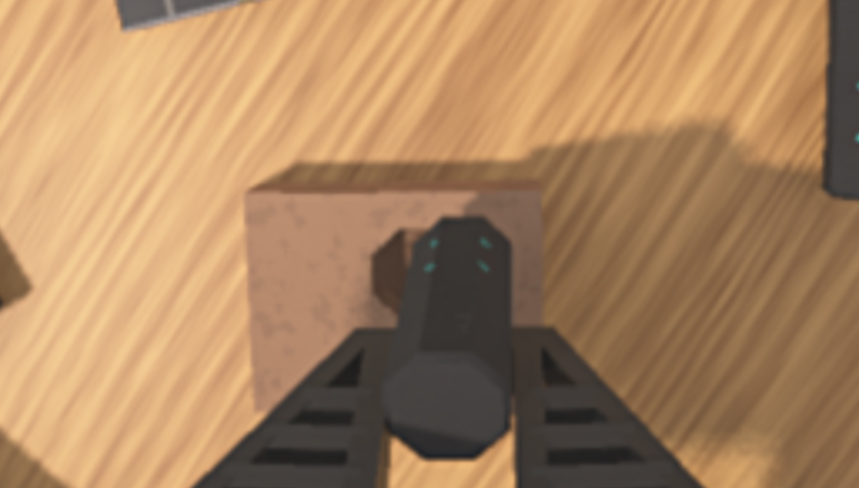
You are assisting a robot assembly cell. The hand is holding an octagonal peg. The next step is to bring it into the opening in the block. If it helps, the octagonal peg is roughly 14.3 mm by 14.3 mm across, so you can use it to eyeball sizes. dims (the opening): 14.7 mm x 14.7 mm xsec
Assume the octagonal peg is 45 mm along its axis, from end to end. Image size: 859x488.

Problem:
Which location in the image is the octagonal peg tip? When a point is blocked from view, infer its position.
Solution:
(463, 258)
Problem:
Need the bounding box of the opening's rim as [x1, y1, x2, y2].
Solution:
[371, 229, 465, 320]
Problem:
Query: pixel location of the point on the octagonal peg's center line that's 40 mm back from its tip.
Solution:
(449, 390)
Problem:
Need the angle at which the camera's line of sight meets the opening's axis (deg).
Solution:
14°
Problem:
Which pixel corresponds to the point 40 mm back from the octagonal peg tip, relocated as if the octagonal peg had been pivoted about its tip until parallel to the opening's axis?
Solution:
(449, 330)
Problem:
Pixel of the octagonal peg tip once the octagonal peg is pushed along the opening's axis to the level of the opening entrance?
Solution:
(466, 244)
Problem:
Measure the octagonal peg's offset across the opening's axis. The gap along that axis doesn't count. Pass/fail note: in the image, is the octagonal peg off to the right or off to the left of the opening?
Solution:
Off to the right
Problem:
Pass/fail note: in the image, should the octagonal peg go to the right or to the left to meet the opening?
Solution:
To the left
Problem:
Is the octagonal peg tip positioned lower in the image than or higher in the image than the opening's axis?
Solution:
higher
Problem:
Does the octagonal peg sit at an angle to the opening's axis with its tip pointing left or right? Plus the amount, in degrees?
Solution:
0°
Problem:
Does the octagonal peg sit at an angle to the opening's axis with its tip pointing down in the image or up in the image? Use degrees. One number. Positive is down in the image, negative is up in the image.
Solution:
-11
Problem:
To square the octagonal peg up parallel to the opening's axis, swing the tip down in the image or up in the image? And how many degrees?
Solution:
down, 11°
